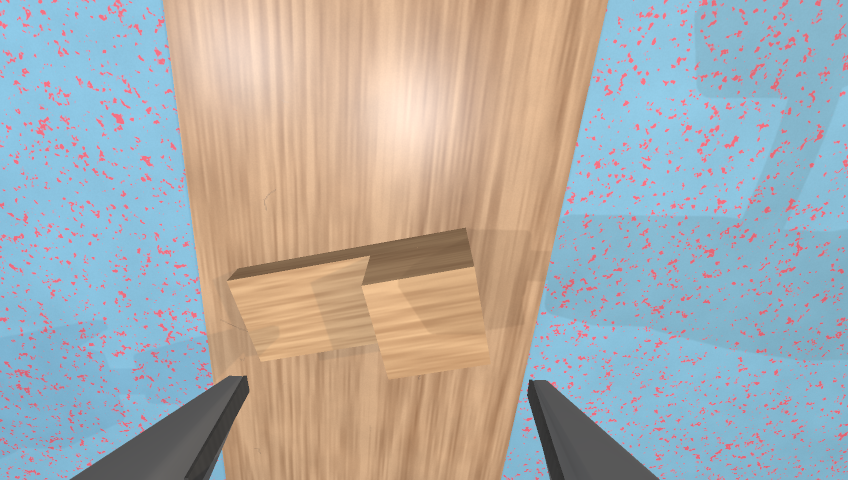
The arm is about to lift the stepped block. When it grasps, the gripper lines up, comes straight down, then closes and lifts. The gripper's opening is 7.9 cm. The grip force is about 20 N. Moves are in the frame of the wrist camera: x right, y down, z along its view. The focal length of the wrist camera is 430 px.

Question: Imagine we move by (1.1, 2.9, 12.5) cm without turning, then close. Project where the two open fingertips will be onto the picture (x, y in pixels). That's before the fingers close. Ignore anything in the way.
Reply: (356, 360) and (494, 362)

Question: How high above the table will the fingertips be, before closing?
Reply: 2.4 cm

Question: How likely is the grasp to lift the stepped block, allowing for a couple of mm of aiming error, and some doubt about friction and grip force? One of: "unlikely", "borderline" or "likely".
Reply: unlikely
